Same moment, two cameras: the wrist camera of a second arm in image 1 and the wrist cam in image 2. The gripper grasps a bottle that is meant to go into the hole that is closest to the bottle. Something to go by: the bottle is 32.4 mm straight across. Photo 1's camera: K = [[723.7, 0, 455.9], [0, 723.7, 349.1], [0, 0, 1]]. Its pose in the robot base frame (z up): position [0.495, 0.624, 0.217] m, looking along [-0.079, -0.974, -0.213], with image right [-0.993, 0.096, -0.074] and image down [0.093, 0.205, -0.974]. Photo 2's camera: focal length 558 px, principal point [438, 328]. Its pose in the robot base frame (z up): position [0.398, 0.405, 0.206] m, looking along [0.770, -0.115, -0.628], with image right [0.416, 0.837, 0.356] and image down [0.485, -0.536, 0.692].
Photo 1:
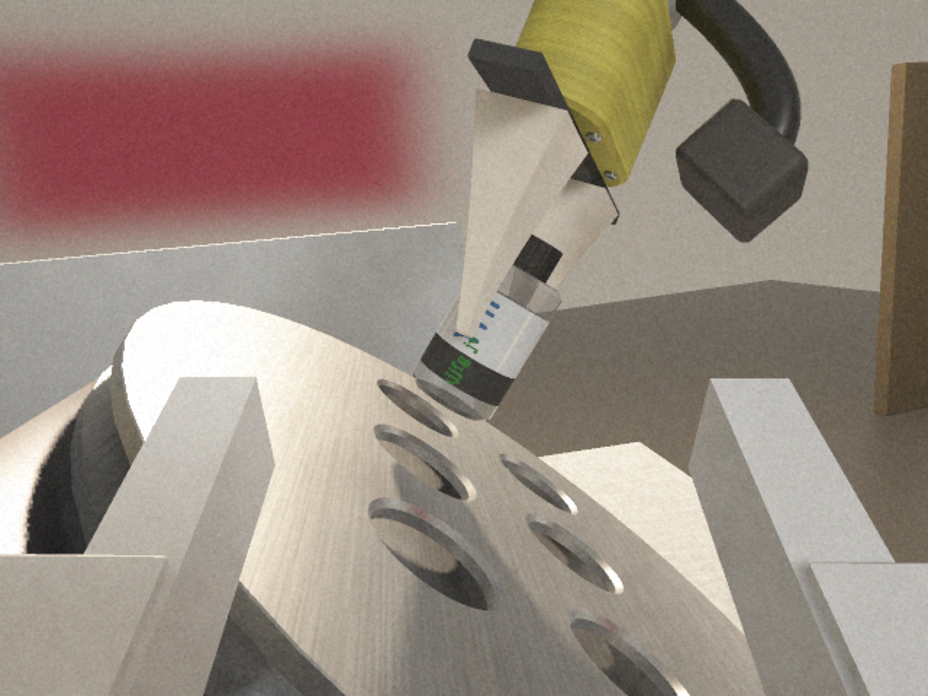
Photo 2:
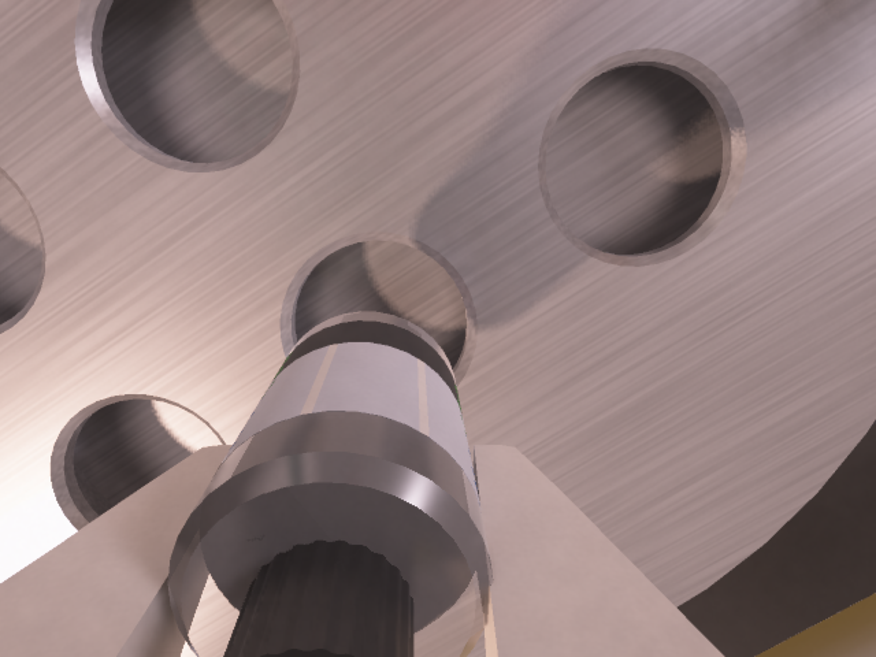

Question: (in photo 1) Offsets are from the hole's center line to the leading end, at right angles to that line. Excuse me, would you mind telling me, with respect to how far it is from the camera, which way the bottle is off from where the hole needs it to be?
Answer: Too far from the camera
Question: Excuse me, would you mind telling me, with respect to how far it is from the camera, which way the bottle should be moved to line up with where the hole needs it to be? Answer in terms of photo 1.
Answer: Nearer the camera
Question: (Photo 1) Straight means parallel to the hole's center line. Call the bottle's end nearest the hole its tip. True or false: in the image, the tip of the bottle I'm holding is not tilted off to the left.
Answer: True
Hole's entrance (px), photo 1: [425, 461]
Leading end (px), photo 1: [448, 400]
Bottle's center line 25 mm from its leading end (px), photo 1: [484, 340]
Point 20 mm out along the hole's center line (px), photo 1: [457, 416]
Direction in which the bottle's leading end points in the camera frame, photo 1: [-0.51, 0.85, 0.12]
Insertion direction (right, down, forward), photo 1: [-0.56, 0.82, 0.12]
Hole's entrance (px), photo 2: [379, 331]
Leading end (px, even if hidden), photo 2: [369, 391]
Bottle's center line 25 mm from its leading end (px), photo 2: [357, 461]
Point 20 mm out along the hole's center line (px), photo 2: [370, 356]
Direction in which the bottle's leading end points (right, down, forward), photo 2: [-0.05, -0.29, 0.95]
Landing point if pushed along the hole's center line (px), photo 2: [379, 357]
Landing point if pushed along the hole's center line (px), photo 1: [413, 450]
